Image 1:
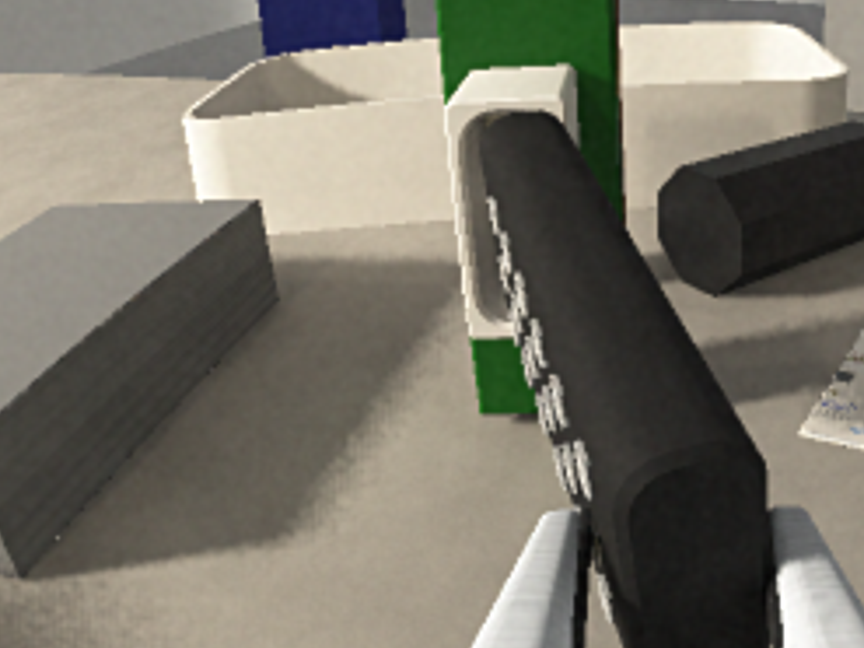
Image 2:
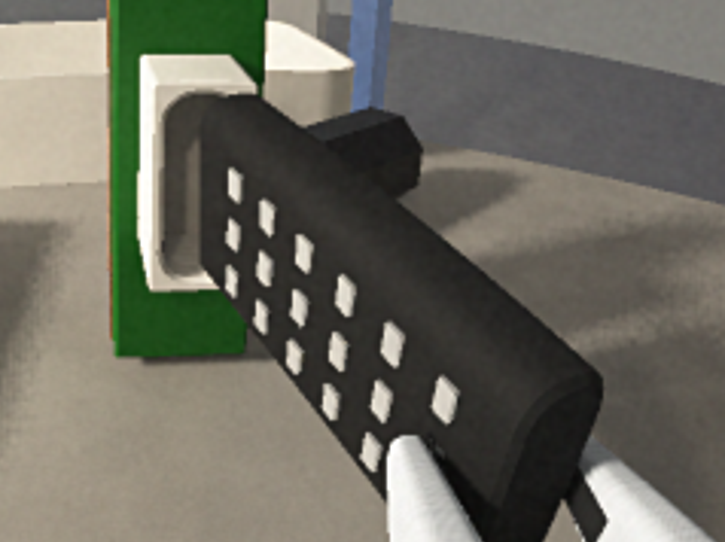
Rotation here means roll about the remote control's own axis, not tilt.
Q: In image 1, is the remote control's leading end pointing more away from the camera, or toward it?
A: away

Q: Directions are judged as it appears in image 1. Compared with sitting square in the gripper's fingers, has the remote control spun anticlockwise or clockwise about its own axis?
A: anticlockwise
